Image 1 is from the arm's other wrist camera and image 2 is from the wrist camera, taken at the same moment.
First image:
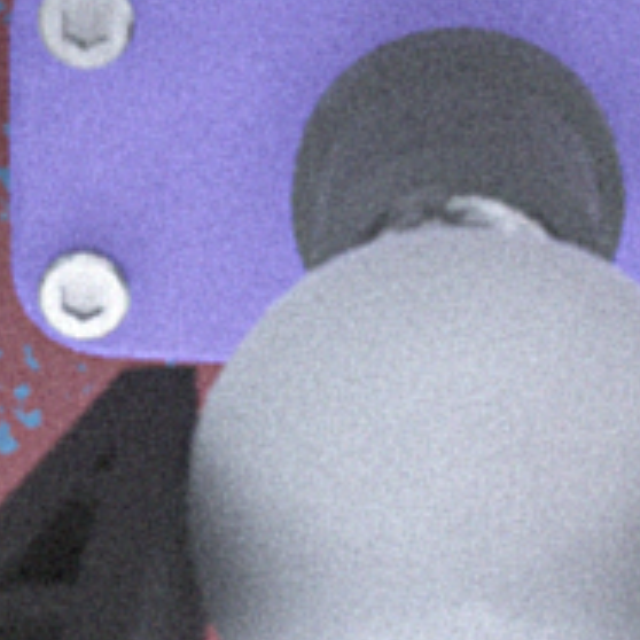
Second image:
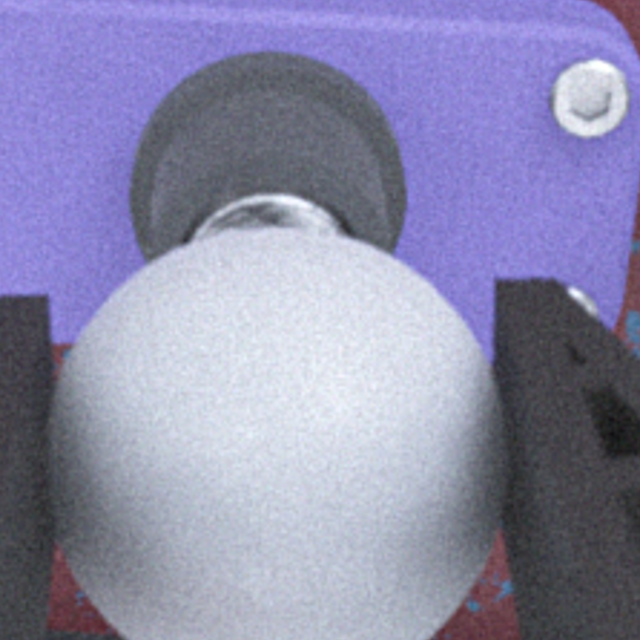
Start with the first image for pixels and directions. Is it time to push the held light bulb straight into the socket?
Yes. It's lined up and straight, so slide it straight in.
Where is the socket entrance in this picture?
(459, 288)
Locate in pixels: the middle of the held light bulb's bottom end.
(459, 291)
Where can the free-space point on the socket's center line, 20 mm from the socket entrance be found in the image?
(463, 415)
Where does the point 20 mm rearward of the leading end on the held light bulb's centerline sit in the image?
(463, 418)
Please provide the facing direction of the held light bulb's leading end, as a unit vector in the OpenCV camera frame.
[0.03, -0.45, 0.89]
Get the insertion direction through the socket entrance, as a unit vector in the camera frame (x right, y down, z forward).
[0.03, -0.45, 0.89]
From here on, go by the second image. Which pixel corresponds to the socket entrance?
(269, 271)
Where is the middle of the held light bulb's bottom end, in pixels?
(270, 273)
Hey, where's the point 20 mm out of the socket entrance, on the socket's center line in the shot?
(273, 380)
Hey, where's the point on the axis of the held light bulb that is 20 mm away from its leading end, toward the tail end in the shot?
(273, 383)
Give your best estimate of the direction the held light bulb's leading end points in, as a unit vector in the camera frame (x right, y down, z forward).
[0.03, -0.45, 0.89]
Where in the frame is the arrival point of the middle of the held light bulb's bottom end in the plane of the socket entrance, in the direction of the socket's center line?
(269, 271)
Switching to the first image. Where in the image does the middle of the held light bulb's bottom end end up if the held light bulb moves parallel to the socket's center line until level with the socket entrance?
(459, 288)
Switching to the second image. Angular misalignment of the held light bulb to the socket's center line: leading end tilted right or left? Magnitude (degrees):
0°
